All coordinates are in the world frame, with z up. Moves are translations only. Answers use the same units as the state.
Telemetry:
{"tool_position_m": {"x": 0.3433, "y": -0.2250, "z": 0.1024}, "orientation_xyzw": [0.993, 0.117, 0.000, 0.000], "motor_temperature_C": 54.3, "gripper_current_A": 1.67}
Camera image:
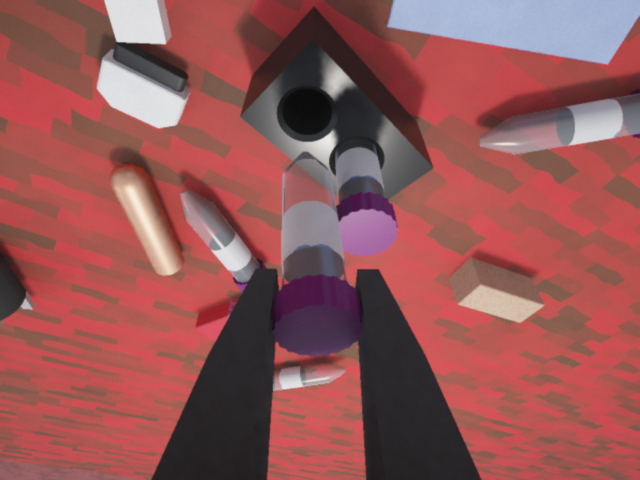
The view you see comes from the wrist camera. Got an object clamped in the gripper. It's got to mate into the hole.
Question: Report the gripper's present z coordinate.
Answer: 0.1024 m
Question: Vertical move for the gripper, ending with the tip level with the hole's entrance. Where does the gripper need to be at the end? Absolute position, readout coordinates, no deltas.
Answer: {"x": 0.3433, "y": -0.2250, "z": 0.0933}
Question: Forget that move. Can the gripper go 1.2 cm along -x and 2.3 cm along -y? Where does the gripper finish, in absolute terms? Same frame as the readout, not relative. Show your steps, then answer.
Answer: Now at {"x": 0.3433, "y": -0.2250, "z": 0.1024}
Move by {"x": -0.0120, "y": -0.0230, "z": 0.0000}
x: 0.3433 - 0.0120 = 0.3313
y: -0.2250 - 0.0230 = -0.2480
z: 0.1024 + 0.0000 = 0.1024
So: {"x": 0.3313, "y": -0.2480, "z": 0.1024}
